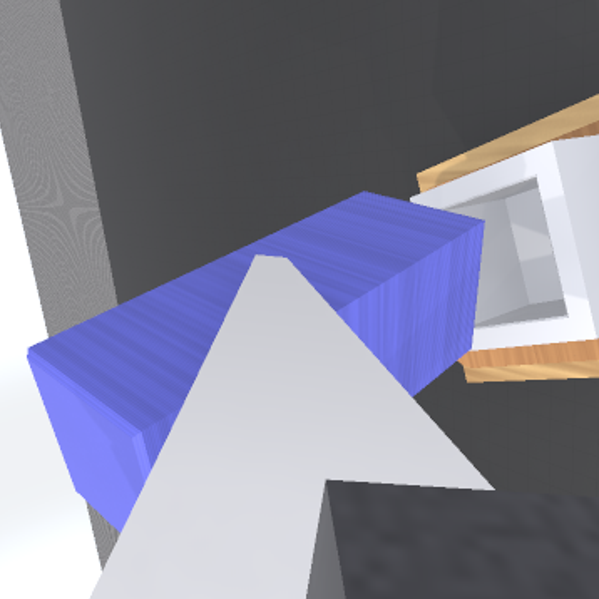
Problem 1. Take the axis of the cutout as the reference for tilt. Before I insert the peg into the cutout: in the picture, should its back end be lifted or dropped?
Lifted
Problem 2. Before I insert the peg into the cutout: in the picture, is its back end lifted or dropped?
Dropped
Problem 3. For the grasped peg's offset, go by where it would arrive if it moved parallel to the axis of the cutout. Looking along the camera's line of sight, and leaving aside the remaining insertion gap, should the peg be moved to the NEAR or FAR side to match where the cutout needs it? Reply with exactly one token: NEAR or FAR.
NEAR
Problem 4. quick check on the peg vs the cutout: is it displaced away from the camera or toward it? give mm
away from the camera, 6.3 mm
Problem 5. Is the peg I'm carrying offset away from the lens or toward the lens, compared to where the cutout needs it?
It's offset away from the lens.
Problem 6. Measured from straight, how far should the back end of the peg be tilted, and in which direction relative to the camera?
3.9°, away from the camera
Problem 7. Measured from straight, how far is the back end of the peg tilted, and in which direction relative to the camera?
3.9°, toward the camera
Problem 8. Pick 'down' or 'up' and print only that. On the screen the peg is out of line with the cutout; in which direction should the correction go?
down
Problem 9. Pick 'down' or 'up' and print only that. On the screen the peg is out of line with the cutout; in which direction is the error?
up
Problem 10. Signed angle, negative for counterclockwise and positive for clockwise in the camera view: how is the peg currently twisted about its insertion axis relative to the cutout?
28.8°
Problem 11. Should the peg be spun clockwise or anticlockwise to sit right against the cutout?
anticlockwise
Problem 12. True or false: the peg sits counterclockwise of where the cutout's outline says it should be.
False.
